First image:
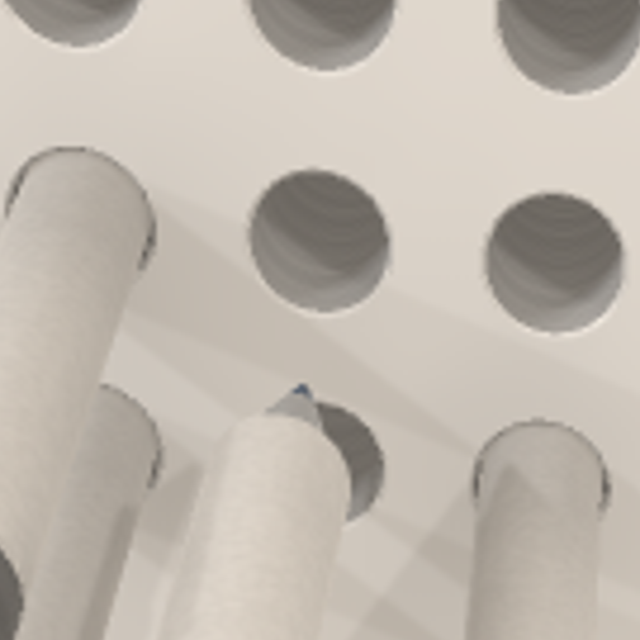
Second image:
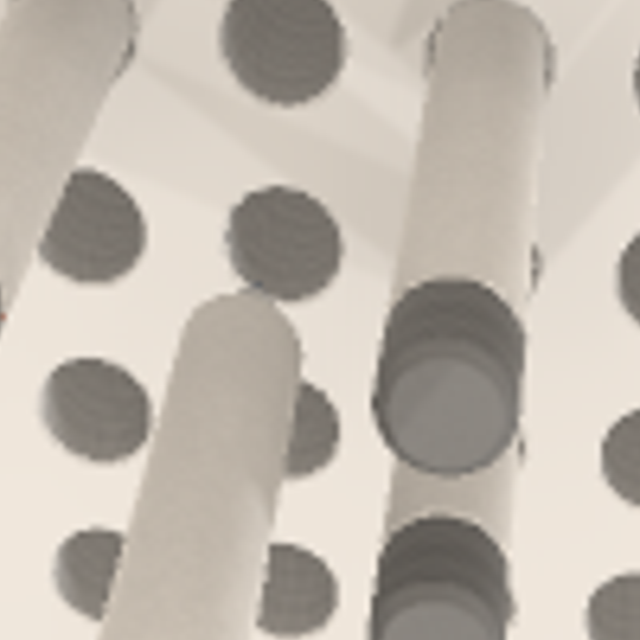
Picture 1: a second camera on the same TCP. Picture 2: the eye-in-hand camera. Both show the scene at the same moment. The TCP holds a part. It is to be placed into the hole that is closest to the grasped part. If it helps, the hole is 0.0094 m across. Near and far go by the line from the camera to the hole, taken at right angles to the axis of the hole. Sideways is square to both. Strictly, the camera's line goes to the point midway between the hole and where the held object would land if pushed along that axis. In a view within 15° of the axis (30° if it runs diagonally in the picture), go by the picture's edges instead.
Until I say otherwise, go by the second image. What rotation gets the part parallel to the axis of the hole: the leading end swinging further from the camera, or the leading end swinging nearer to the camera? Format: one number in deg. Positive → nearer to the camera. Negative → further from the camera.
2
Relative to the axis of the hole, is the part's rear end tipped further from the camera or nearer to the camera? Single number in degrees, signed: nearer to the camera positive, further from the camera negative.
2
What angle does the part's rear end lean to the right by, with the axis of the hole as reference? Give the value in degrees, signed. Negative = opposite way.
1
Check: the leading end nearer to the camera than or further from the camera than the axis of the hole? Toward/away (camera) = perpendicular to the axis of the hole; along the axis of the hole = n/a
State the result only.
Nearer
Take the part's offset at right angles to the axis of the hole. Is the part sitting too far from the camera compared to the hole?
No
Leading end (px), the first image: [302, 391]
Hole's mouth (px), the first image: [318, 245]
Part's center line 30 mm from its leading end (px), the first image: [239, 634]
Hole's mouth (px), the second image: [282, 246]
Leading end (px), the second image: [256, 287]
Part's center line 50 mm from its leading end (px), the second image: [182, 615]
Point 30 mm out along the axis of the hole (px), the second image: [238, 414]
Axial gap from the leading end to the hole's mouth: 15.4 mm
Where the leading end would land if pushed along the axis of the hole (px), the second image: [278, 207]
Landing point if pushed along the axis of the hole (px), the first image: [323, 292]
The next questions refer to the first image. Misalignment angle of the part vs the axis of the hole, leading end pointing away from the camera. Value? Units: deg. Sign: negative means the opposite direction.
-2
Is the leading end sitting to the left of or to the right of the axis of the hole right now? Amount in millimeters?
Right, 1.0 mm
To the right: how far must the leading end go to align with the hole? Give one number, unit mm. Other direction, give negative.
-1.0
